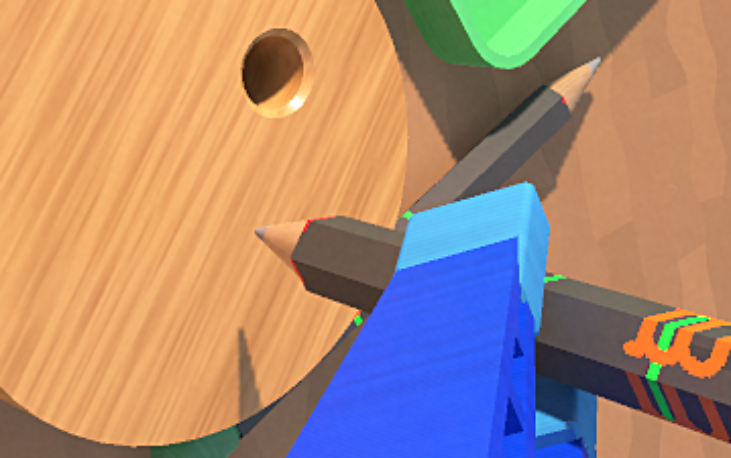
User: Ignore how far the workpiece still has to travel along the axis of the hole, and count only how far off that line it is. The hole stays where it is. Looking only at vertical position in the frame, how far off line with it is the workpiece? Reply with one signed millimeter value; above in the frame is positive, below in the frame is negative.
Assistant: -22.1 mm
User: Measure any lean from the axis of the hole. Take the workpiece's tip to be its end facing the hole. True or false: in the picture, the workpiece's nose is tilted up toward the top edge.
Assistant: True
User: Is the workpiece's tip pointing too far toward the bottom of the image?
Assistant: No
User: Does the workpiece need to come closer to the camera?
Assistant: No.
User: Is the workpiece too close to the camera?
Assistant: Yes.
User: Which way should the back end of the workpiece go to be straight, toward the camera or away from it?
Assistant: Away from the camera, by 4°.
